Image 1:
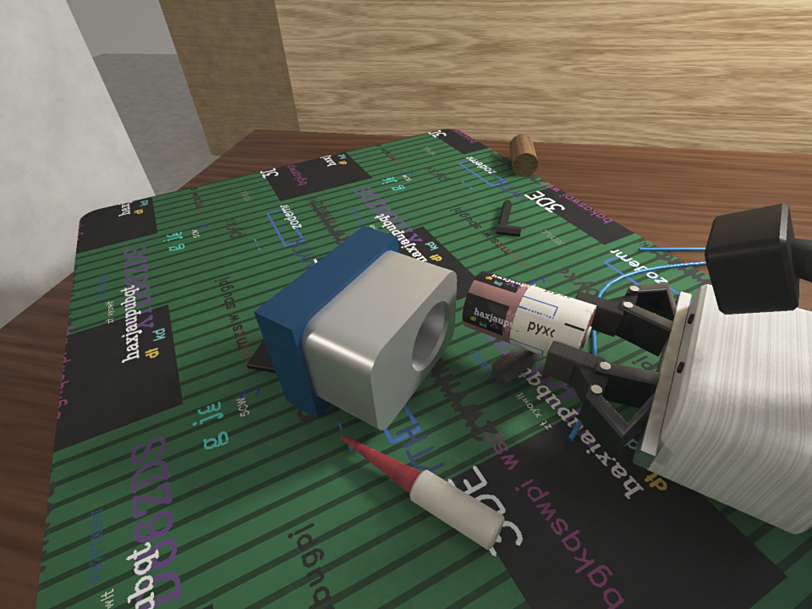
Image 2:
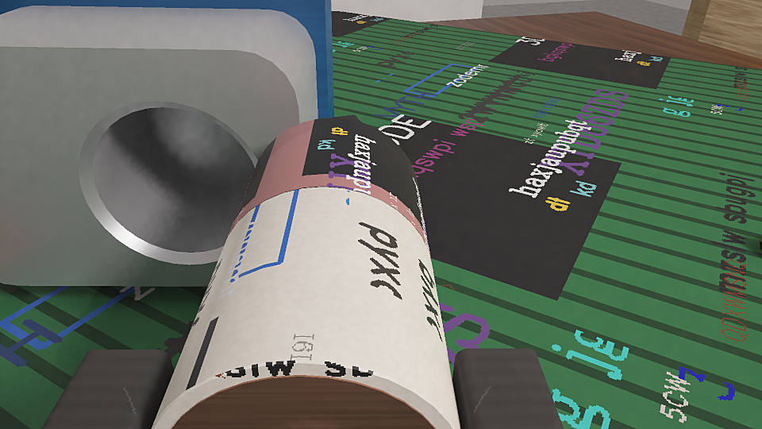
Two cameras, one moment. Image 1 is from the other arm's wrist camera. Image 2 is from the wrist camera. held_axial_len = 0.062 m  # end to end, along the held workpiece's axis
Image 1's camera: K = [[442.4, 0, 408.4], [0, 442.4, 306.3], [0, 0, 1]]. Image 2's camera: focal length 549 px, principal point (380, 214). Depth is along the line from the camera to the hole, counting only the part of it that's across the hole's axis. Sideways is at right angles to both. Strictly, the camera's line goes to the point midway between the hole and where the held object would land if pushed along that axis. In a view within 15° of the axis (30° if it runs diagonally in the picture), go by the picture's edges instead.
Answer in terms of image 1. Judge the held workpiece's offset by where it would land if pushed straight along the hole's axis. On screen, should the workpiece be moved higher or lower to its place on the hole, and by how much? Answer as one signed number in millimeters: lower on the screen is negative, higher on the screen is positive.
-27.3 mm
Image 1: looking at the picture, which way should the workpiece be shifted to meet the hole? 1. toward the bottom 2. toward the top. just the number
1
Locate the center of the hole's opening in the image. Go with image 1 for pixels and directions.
(431, 336)
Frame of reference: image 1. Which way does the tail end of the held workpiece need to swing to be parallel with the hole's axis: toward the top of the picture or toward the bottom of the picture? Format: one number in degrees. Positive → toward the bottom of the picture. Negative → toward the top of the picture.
0.5
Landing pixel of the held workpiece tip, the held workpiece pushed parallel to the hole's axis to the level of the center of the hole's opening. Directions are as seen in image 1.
(462, 294)
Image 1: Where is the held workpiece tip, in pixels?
(474, 298)
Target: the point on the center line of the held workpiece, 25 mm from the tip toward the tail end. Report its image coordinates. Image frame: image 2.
(328, 270)
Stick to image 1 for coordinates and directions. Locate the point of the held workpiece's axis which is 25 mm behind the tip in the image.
(517, 313)
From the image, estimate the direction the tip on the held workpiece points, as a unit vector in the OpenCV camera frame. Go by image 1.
[-0.85, -0.32, 0.42]
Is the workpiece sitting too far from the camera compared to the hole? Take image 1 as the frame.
Yes
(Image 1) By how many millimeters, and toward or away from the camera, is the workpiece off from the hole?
21.6 mm away from the camera.
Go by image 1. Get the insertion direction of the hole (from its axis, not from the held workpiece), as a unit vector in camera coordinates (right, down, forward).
[-0.85, -0.33, 0.42]
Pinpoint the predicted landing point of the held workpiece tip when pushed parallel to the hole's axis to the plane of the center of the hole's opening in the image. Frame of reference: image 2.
(337, 177)
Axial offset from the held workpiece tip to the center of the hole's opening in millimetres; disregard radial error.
8.0 mm
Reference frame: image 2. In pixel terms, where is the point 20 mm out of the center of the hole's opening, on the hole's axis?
(141, 242)
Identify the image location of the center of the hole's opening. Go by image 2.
(174, 189)
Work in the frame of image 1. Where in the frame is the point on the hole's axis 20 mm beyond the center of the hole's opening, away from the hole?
(466, 350)
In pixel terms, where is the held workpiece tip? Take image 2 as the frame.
(335, 195)
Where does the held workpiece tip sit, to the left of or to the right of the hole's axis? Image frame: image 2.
Right
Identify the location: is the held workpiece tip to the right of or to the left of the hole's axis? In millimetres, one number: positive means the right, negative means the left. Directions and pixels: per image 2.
30.5
